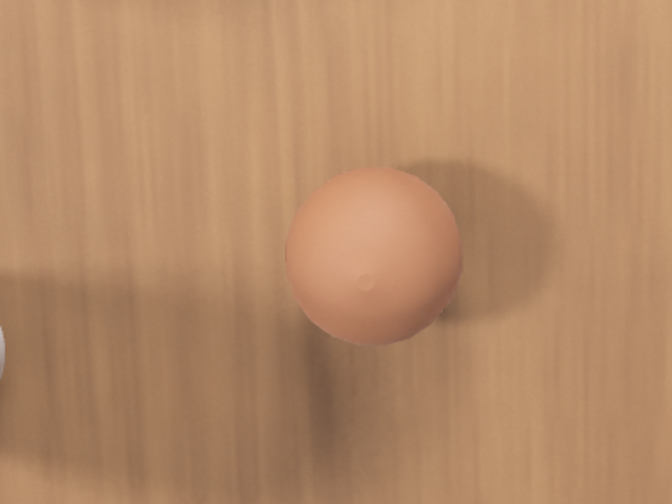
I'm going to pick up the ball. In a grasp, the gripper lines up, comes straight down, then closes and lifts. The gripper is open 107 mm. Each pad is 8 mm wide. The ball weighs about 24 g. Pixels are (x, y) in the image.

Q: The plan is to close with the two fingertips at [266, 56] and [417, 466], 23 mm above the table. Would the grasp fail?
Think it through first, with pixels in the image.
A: Way in: clear.
The fingers overlap it by 19 mm from their tips.
Width at the pads: 41 mm
Once gripped, the pads press on it about 20° from head-on.
Weight: about 24 g
Center of mass: [374, 255], 8 mm horizontally from the middle of where it's gripped
The pads can hold that.
Answer: No.
